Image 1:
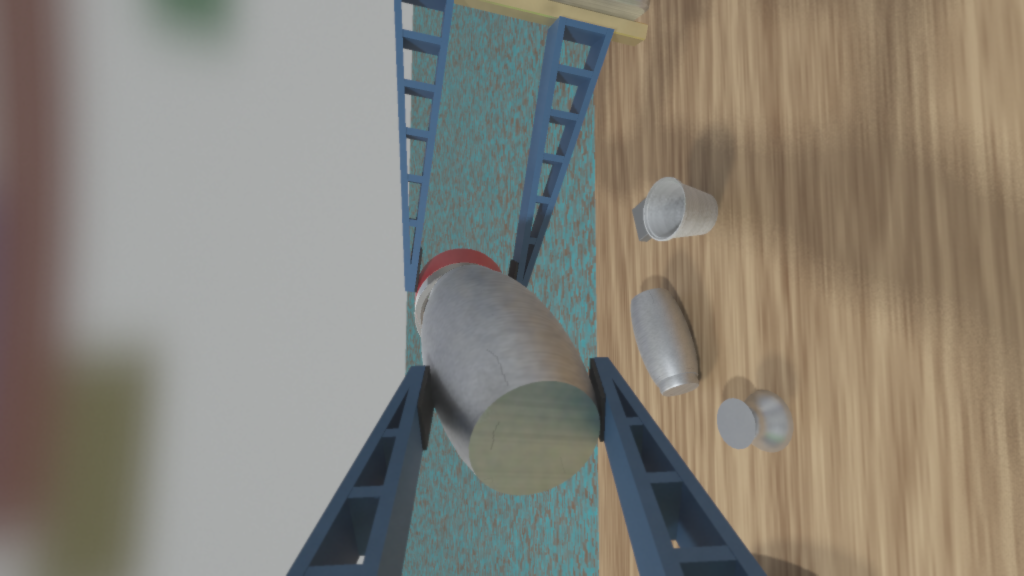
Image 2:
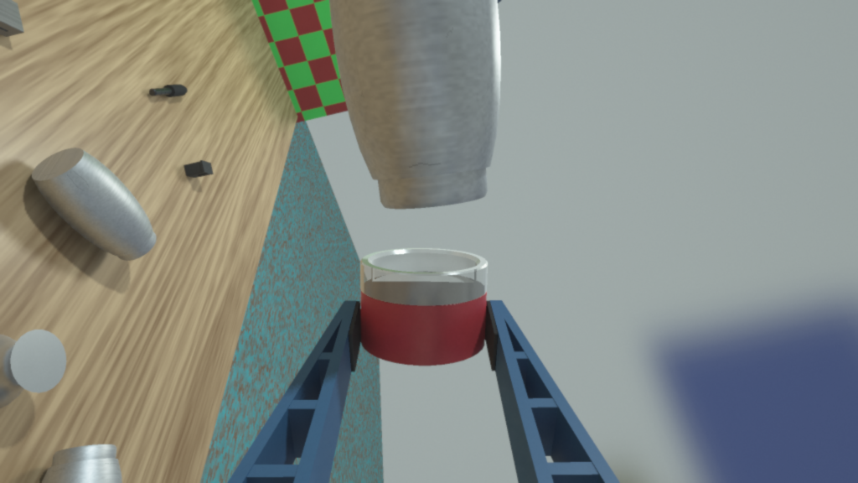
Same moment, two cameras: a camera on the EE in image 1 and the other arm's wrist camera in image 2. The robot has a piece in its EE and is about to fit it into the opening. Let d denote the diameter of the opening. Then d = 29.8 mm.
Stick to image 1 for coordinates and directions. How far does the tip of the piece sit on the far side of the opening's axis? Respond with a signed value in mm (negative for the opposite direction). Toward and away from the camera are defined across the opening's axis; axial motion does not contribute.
-13.9
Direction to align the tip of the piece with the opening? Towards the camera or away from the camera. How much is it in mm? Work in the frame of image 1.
Away, 13.9 mm
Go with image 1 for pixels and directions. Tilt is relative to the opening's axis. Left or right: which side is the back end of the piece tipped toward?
Right
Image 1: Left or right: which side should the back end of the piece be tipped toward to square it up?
Left
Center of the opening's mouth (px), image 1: (464, 316)
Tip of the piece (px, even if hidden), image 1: (468, 301)
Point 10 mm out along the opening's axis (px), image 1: (466, 329)
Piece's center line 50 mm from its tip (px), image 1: (508, 383)
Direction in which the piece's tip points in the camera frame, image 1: [-0.27, -0.38, 0.89]
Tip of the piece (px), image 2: (434, 200)
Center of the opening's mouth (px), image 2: (424, 259)
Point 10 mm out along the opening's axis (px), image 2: (424, 224)
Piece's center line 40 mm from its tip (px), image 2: (415, 29)
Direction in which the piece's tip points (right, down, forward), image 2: [0.11, 0.97, 0.20]
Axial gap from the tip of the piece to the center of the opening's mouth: 17.8 mm
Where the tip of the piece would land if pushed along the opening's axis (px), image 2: (433, 270)
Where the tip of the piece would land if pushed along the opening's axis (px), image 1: (465, 280)
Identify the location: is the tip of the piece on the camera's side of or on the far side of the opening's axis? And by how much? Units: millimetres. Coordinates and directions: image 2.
Camera's side, 13.8 mm
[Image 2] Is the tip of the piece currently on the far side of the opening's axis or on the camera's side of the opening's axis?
Camera's side
